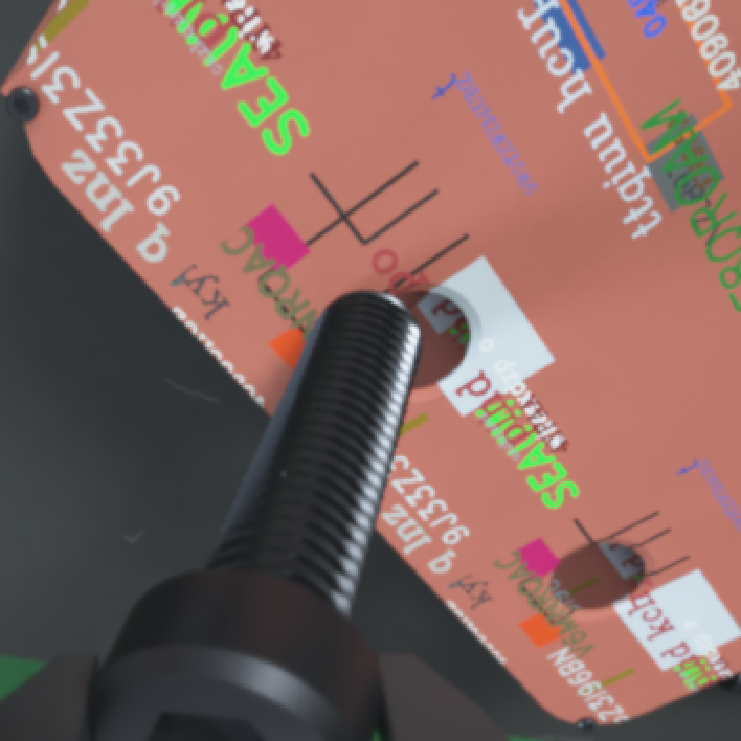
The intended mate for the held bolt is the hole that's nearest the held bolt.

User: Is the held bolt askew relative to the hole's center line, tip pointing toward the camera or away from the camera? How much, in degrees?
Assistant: away, 6°
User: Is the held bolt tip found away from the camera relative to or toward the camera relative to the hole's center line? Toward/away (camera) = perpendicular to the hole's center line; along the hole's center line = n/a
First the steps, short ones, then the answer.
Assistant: Tip at [368, 339], hole at [414, 345]
Gap along the axis ≈ 4.2 mm
Pushed straight in, it lands at [365, 327]
Its miss has a component of 29.0 px toward the camera
Scale that way ≈ 4.8 px/mm
Offset = 29.0 / 4.8 = 6.0 mm
Final answer: toward
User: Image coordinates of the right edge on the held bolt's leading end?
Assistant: [418, 331]
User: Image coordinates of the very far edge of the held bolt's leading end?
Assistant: [377, 383]
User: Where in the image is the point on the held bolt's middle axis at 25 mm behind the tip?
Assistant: [342, 410]
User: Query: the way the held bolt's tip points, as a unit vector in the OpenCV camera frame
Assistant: [0.25, -0.61, 0.75]
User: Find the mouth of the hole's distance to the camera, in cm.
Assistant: 19.1 cm
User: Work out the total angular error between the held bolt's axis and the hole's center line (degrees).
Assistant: 15°
